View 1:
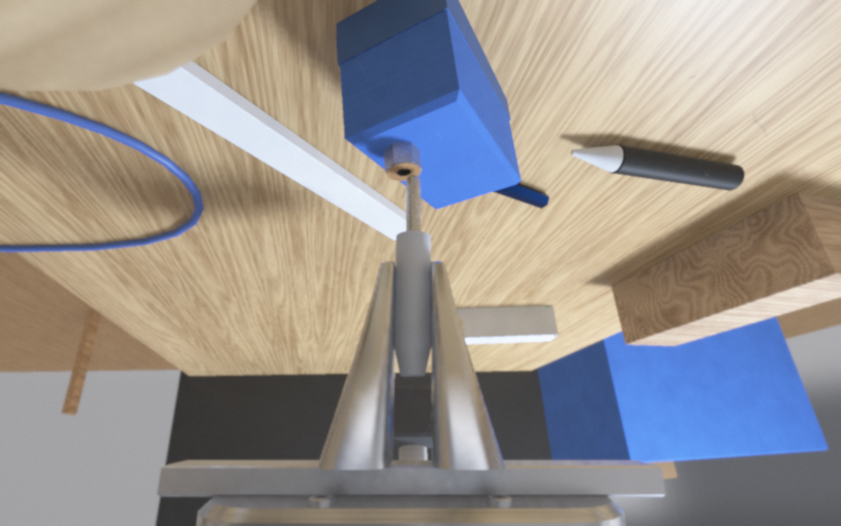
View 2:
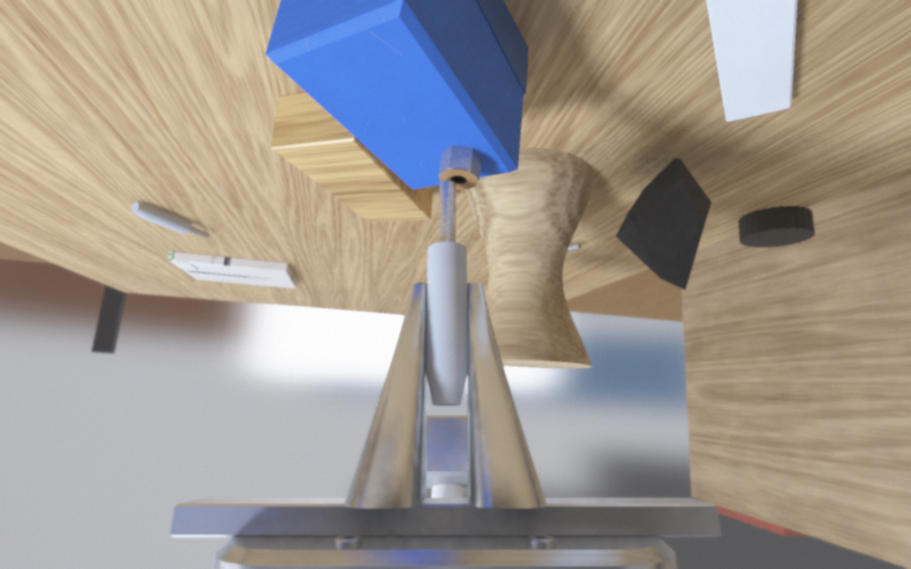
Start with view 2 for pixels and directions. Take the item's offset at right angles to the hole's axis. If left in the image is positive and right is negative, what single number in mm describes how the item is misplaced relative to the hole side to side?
+2.6 mm

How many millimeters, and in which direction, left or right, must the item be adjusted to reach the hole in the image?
2.6 mm, right

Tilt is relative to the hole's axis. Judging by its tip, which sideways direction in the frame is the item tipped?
Left

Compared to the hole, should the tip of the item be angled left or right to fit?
Right.
